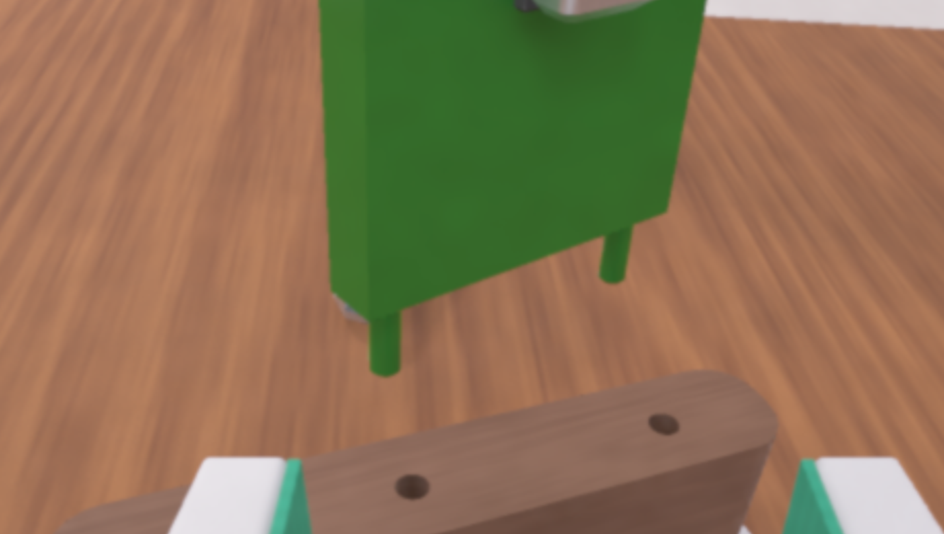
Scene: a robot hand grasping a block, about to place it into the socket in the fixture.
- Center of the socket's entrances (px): [544, 453]
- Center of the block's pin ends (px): [507, 321]
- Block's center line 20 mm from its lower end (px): [517, 208]
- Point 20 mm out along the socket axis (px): [560, 361]
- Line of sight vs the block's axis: 57°
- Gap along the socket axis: 21 mm
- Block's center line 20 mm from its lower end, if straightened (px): [520, 212]
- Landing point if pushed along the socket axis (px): [495, 420]
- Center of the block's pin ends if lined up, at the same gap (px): [561, 354]
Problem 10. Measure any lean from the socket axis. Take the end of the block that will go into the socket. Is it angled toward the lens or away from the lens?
Toward the lens
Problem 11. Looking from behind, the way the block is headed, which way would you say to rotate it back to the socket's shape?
Clockwise.
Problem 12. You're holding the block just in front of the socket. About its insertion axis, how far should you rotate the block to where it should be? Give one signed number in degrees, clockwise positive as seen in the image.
+16°
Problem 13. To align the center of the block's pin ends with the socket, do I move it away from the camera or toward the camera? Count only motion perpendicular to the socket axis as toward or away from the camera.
Toward
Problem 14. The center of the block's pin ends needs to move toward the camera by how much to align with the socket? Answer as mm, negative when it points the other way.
+7
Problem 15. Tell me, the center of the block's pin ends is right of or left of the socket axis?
Left
